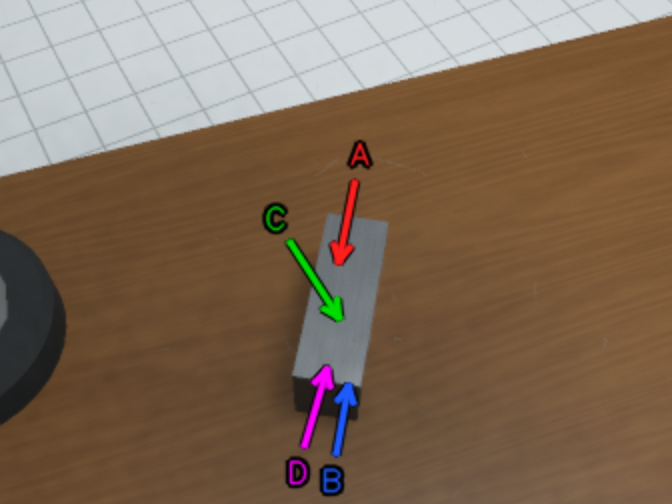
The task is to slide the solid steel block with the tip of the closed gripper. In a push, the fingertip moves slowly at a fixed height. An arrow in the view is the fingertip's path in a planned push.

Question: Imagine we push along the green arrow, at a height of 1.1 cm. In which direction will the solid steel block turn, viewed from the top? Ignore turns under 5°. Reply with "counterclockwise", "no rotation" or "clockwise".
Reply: clockwise
